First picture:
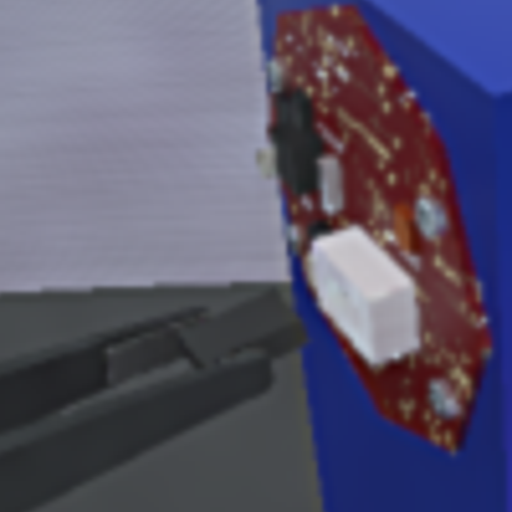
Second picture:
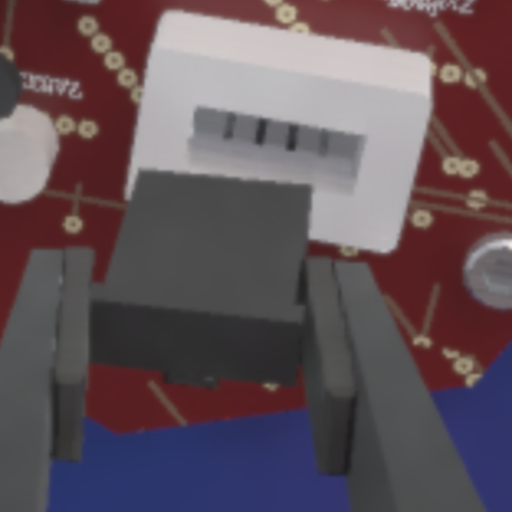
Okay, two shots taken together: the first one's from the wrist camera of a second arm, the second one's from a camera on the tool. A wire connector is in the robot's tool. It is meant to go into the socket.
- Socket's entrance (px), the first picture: [342, 302]
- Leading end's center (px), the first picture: [292, 315]
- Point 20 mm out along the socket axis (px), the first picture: [232, 342]
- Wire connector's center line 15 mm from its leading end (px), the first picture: [210, 353]
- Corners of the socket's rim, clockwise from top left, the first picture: [324, 270], [358, 308], [361, 334], [327, 296]
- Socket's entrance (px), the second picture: [274, 151]
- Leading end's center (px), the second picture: [223, 202]
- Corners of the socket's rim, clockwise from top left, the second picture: [195, 105], [367, 135], [352, 197], [184, 166]
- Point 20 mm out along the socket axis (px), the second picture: [257, 269]
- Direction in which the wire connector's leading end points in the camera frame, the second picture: [0.23, -0.58, 0.78]
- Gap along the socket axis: 8.0 mm
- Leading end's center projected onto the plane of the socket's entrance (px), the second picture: [232, 158]
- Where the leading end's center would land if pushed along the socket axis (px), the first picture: [335, 299]
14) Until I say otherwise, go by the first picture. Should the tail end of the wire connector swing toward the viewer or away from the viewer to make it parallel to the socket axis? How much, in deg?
Toward, 4.9 degrees
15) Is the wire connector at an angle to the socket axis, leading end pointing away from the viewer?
No
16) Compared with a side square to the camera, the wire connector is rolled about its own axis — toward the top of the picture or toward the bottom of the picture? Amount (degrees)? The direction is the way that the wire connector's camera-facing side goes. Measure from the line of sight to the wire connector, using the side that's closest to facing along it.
Hard to tell from this view: somewhere between 4.0 degrees down and 35.0 degrees down. A closer look or another angle would help.
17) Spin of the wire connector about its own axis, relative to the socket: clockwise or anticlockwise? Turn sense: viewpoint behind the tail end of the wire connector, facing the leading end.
Anticlockwise
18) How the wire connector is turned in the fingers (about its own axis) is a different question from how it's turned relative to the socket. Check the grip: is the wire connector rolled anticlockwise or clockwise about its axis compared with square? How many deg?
Anticlockwise, 1.1 degrees
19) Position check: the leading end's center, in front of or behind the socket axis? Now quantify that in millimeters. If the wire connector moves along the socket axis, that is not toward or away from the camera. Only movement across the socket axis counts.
Behind, 3.2 mm
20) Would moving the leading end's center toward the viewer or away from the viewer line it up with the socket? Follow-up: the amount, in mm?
Toward, 3.2 mm
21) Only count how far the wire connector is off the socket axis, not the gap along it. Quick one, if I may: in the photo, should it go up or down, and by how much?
Down, 0.8 mm
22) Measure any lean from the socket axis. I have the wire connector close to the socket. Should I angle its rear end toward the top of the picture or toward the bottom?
Top
